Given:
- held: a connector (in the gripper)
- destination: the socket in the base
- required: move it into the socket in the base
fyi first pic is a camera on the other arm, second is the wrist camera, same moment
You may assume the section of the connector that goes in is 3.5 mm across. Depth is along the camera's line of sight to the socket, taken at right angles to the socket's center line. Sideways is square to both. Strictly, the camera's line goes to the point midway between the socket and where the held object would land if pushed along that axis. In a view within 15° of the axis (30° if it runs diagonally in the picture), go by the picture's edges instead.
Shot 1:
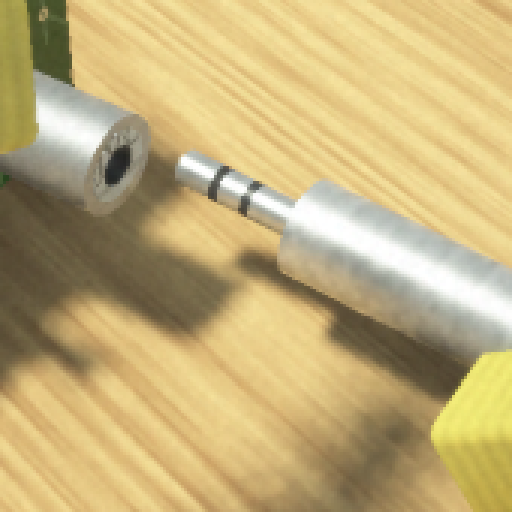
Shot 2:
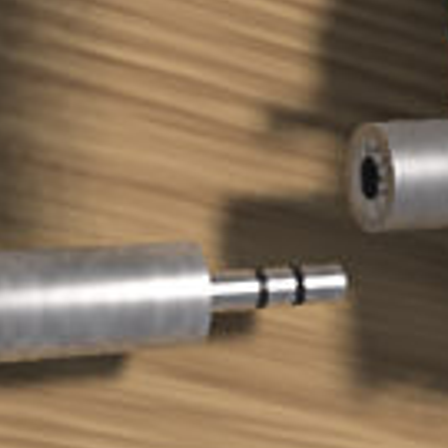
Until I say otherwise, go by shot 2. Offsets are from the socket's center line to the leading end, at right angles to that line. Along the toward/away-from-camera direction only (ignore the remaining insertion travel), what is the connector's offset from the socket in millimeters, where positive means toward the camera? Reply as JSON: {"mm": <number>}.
{"mm": -7}
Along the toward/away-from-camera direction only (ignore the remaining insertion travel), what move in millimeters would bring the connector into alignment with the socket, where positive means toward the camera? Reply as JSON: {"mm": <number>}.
{"mm": 7}
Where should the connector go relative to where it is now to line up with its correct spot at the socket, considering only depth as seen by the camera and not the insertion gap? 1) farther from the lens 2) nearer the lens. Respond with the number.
2
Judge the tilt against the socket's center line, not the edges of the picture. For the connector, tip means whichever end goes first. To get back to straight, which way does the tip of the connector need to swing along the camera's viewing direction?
Away from the camera
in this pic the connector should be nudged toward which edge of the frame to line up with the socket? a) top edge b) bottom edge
a
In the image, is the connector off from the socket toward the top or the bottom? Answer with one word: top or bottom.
bottom
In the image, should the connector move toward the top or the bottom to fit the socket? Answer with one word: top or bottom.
top
